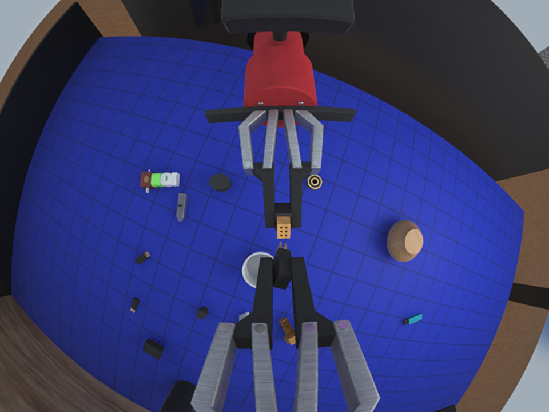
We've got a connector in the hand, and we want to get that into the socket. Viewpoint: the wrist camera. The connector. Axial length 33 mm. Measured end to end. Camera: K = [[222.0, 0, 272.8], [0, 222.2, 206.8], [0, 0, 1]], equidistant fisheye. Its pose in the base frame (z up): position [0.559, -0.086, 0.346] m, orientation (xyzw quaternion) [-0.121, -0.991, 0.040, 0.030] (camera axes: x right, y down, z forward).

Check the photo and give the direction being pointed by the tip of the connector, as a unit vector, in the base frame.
[-0.17, -0.46, -0.87]
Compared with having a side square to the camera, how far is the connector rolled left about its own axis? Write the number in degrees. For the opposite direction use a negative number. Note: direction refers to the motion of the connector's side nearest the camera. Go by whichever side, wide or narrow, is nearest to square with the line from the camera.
-23
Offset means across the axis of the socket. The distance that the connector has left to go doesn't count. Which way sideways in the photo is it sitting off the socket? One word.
left
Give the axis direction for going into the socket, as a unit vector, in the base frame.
[-0.19, -0.55, -0.81]
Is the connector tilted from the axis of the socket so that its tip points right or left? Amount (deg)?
0 degrees
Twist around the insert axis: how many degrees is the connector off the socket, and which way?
21°, clockwise
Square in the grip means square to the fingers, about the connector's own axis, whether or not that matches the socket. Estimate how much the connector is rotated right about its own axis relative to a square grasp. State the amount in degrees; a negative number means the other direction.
21
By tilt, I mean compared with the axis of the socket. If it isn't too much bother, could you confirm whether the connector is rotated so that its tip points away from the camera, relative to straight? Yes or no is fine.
Yes
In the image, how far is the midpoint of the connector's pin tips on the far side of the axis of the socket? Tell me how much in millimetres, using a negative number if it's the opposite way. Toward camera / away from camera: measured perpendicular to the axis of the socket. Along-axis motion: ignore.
3.7
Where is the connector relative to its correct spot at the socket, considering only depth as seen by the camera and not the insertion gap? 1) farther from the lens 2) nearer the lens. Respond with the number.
1
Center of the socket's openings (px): (283, 231)
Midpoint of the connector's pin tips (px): (281, 247)
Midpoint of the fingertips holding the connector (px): (281, 265)
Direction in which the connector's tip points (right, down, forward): [0.01, -0.41, 0.91]
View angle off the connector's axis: 35 degrees
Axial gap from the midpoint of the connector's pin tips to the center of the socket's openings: 12.7 mm
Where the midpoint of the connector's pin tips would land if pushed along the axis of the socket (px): (280, 236)
